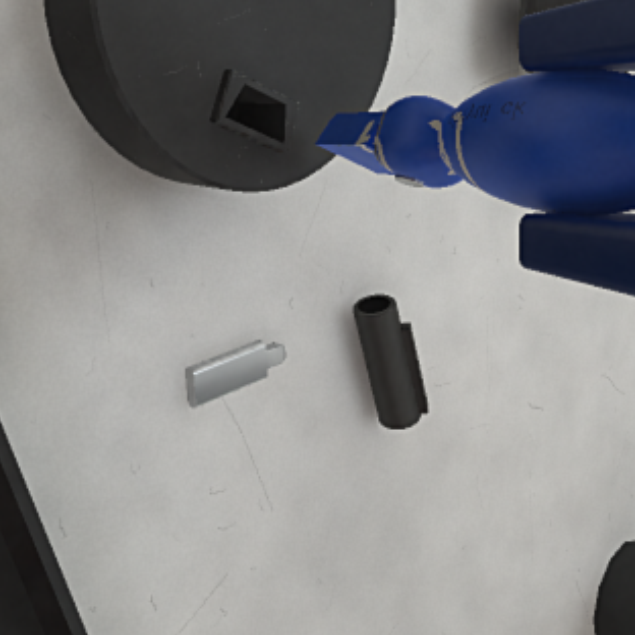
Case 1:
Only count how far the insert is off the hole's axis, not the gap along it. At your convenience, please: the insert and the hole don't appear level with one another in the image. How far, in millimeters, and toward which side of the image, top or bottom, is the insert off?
Toward the bottom, 5.0 mm
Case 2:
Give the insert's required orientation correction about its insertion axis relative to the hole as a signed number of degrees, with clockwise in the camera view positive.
-3°
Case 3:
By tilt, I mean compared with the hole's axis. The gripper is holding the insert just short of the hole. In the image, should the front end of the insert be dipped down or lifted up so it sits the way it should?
up
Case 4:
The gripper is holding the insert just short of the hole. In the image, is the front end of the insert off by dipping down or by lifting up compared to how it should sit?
down
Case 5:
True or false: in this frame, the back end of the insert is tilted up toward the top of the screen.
True
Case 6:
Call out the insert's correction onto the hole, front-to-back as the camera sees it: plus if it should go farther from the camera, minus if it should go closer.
-14.6 mm
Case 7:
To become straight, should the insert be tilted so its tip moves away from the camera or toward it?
It should be tilted so its tip moves toward the camera.
